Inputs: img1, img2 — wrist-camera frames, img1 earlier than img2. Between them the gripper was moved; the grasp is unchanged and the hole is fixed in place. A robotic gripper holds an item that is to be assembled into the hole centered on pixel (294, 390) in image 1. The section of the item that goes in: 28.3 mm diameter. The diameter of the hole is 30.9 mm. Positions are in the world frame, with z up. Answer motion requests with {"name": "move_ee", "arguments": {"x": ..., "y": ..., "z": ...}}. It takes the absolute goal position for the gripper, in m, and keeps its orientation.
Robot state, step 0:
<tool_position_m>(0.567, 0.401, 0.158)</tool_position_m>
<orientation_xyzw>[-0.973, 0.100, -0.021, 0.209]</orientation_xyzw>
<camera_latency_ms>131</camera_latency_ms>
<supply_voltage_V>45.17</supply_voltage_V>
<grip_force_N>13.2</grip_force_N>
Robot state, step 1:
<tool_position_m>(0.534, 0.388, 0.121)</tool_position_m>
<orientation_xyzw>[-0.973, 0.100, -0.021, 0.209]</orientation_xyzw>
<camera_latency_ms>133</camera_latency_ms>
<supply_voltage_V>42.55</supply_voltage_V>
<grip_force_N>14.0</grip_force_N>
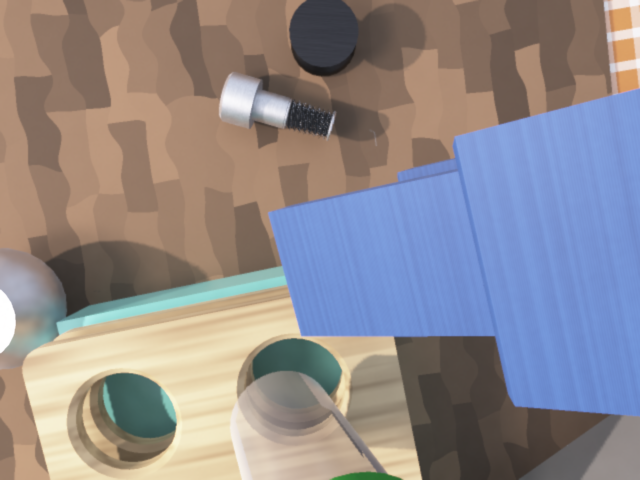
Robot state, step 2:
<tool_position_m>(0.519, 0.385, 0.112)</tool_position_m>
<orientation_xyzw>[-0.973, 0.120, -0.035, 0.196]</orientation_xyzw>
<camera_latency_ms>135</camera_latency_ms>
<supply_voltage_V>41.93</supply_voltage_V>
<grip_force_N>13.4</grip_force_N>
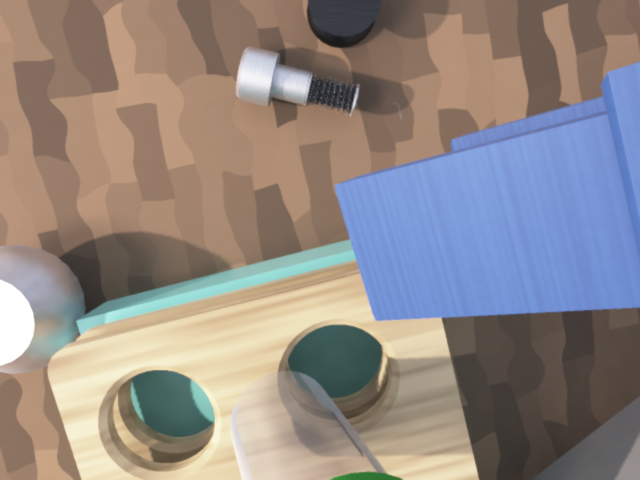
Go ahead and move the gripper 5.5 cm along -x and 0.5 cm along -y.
{"name": "move_ee", "arguments": {"x": 0.464, "y": 0.380, "z": 0.112}}
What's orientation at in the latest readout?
[-0.973, 0.120, -0.035, 0.196]
